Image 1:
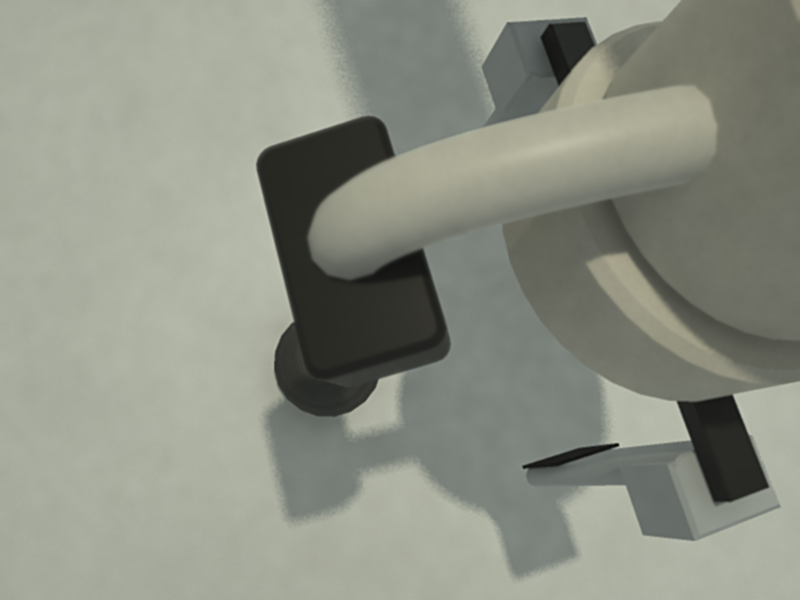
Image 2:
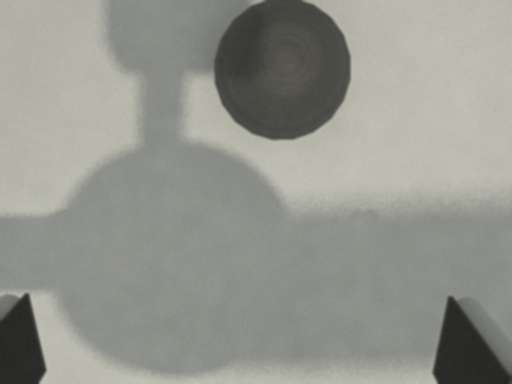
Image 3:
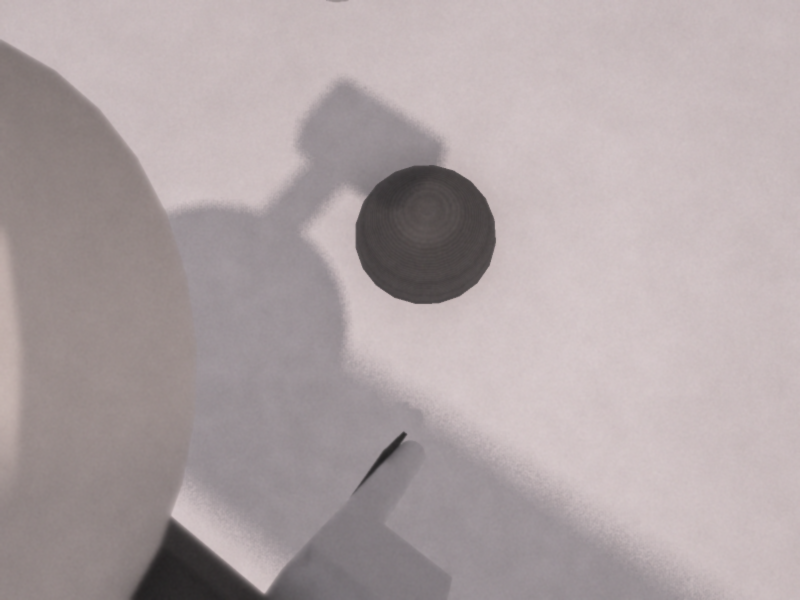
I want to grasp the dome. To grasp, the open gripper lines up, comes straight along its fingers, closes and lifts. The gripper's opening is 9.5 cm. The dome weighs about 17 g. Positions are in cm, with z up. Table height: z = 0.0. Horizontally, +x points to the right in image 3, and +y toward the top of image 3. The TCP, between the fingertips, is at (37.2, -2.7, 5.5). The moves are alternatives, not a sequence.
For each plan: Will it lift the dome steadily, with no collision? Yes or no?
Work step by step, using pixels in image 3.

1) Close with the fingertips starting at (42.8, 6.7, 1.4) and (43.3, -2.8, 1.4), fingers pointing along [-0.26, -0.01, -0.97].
Open fingertips: (436, 95) and (456, 376)
Their height above the table: 1.4 cm
Way in: clear.
The fingers overlap it by 0.8 cm from their tips.
They meet a corner or a slope.
That's too steep for friction to hold.
Answer: No

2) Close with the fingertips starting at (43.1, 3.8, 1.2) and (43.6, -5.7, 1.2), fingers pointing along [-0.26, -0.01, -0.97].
Open fingertips: (447, 176) and (469, 476)
Their height above the table: 1.2 cm
Way in: a finger hits the dome at (432, 169).
Answer: No
